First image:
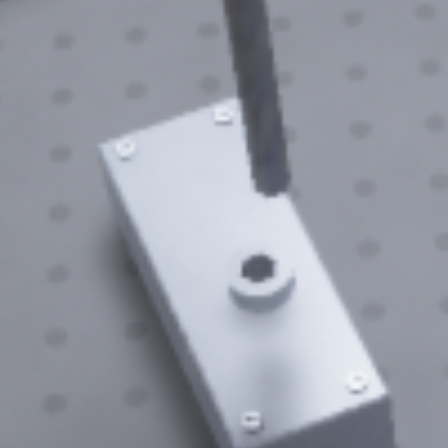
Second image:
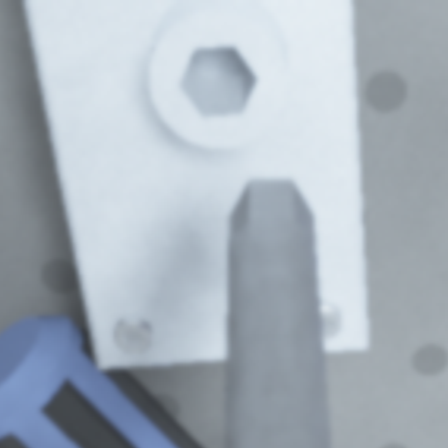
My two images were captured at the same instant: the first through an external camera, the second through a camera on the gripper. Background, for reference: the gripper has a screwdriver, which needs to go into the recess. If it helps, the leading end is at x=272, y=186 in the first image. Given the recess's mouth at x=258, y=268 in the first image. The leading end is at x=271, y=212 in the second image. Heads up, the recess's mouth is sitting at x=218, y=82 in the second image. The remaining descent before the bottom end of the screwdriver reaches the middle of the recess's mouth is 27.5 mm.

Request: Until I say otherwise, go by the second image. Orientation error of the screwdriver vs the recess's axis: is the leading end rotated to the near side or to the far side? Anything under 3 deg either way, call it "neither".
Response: Far side
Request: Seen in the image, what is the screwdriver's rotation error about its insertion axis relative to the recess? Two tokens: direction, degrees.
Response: clockwise 4
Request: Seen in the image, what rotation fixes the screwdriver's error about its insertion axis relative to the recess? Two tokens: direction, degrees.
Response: anticlockwise 4
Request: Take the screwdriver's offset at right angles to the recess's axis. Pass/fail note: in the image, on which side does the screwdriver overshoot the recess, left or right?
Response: Right
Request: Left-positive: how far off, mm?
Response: -6 mm
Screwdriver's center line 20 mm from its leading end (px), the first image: x=262, y=121
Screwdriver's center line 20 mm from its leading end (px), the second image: x=274, y=311
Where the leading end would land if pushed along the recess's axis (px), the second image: x=271, y=85
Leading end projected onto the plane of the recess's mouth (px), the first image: x=284, y=262
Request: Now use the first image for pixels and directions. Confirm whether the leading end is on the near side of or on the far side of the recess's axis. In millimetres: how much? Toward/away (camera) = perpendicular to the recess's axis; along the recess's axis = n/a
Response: Far side, 1 mm
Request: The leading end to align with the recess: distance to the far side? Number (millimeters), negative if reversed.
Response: -1
